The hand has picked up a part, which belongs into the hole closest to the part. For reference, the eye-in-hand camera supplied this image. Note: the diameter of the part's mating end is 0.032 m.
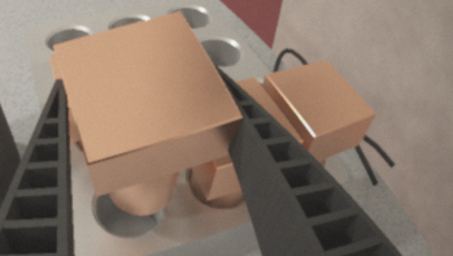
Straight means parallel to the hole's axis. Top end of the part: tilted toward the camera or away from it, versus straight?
Toward
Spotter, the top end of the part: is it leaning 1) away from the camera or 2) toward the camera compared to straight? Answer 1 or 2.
2
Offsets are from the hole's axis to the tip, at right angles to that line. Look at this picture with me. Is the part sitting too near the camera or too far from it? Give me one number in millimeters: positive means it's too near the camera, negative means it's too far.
-1.3 mm
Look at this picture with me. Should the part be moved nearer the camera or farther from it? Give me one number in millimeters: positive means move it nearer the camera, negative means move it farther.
+1.3 mm
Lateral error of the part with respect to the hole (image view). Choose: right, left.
Right
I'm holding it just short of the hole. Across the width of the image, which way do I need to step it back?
To the left.
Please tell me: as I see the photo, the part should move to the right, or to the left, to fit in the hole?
To the left
